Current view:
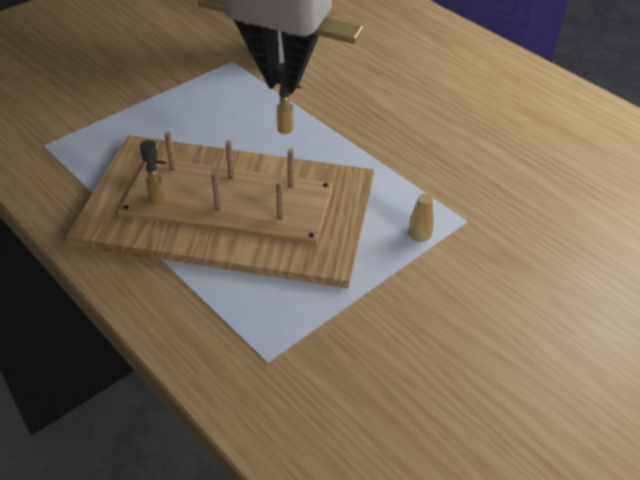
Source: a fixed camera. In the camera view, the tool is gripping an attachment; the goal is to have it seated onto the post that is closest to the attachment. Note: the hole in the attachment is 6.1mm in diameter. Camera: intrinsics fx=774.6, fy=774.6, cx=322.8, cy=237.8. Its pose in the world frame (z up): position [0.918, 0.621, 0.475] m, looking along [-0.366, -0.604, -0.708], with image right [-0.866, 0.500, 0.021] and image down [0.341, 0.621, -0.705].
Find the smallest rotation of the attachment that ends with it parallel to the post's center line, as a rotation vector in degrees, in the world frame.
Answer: [0, 0, 0]
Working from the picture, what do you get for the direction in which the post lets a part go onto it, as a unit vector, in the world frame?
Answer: [0.00, 0.00, -1.00]
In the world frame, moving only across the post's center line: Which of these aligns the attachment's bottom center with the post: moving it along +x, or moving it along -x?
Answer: -x
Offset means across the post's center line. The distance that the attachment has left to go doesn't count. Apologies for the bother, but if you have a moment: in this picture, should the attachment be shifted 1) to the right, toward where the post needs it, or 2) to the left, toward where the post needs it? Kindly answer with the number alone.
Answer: 1
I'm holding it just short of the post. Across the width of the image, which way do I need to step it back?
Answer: To the right.
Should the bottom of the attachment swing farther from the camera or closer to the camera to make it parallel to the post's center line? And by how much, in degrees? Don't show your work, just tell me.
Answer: 0 degrees
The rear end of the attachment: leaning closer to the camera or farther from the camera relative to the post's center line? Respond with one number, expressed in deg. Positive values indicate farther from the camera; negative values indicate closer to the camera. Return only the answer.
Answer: 0
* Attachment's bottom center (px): x=285, y=129
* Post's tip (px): x=290, y=150
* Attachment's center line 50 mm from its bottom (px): x=284, y=78
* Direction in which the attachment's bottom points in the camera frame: [-0.02, 0.71, 0.71]
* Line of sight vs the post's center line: 51 degrees
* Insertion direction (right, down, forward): [-0.02, 0.71, 0.71]
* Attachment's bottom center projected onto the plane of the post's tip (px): x=285, y=150
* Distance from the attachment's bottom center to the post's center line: 4 mm
